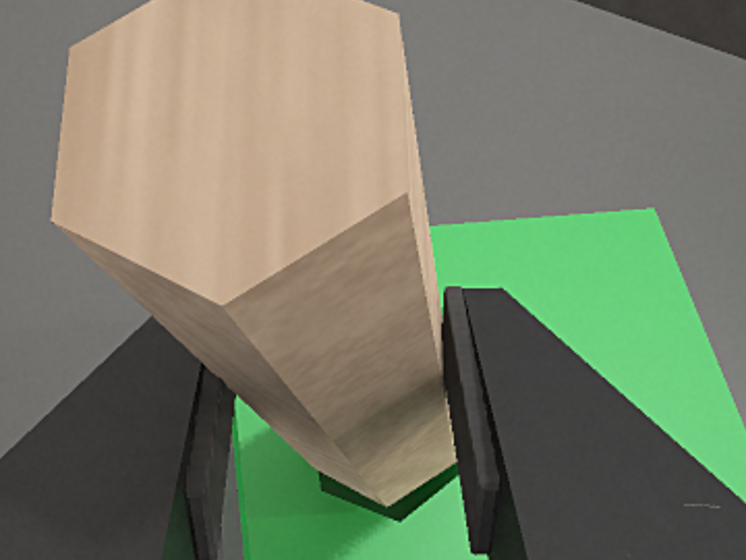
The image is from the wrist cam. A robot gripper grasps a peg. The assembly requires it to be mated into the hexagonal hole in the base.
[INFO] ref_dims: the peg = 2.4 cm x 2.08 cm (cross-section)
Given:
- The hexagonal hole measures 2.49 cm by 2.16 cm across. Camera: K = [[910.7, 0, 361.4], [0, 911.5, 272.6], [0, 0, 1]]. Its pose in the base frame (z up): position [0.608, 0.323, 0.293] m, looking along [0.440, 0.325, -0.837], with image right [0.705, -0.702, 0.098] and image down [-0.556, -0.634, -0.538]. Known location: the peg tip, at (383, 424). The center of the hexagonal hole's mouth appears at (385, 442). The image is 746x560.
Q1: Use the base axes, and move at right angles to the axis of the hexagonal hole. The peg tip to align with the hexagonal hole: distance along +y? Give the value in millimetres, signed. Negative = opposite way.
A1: -1.1
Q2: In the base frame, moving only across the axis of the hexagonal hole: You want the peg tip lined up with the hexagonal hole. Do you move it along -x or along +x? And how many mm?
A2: 0.1 mm +x
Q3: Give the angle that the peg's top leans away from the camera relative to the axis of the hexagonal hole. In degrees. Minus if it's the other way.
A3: -14.7
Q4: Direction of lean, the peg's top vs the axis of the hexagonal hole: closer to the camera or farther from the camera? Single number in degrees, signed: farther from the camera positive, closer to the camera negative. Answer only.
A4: -14.7
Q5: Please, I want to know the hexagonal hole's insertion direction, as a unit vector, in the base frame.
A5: [0.00, 0.00, -1.00]
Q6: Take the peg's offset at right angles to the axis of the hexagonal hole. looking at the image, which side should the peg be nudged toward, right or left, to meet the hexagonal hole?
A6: right
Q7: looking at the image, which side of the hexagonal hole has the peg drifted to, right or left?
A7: left
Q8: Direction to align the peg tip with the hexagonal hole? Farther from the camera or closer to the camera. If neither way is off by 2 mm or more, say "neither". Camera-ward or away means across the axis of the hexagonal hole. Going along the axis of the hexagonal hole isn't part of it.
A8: neither
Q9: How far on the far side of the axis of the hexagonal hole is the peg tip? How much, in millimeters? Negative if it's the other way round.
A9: 0.4
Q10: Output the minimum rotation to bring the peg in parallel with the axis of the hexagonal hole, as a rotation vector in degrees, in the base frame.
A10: [1, 17, 0]
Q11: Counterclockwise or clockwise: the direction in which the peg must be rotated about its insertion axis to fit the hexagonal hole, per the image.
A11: counterclockwise
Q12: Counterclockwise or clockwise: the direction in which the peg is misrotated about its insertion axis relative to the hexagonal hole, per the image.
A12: clockwise
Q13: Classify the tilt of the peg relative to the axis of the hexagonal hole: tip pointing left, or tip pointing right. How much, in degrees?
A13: 9.1° right
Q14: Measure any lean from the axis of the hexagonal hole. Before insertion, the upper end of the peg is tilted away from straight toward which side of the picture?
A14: Left
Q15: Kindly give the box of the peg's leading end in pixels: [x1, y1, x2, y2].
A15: [314, 351, 455, 502]
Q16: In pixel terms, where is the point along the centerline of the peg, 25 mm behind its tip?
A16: (362, 382)
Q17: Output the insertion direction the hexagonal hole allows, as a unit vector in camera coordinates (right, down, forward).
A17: [-0.10, 0.54, 0.84]
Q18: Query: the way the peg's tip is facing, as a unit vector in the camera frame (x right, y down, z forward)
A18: [0.13, 0.36, 0.92]
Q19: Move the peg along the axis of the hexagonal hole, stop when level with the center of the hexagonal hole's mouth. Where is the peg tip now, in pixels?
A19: (379, 438)
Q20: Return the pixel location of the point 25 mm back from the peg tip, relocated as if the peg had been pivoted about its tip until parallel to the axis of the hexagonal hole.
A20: (407, 345)
